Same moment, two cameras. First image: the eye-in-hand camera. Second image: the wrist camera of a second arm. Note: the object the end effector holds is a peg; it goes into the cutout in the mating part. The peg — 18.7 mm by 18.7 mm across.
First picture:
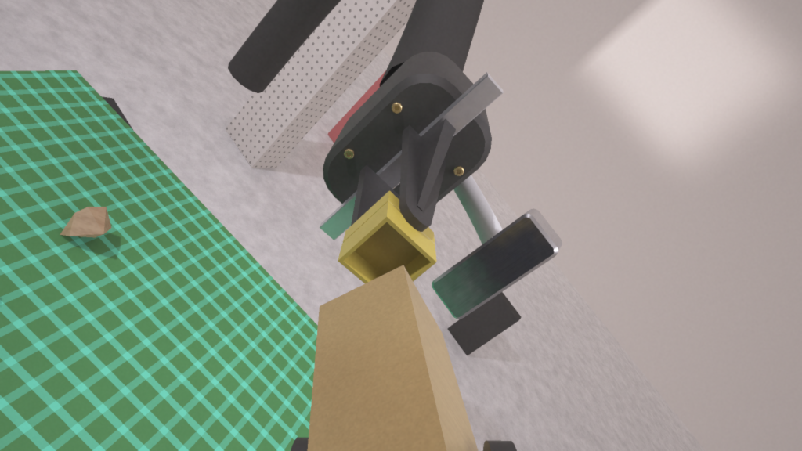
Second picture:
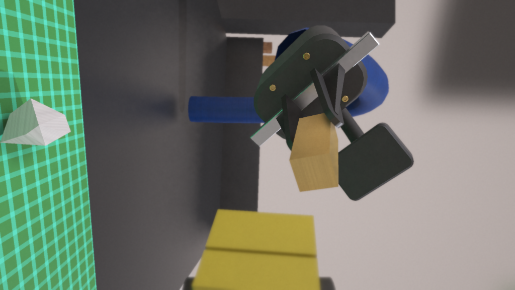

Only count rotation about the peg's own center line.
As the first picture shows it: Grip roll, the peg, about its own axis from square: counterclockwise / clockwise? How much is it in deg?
Counterclockwise, 27 degrees
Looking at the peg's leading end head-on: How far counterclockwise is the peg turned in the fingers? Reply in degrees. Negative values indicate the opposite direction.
-27
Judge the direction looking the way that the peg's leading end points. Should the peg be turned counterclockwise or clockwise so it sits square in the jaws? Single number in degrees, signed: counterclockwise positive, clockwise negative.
-27
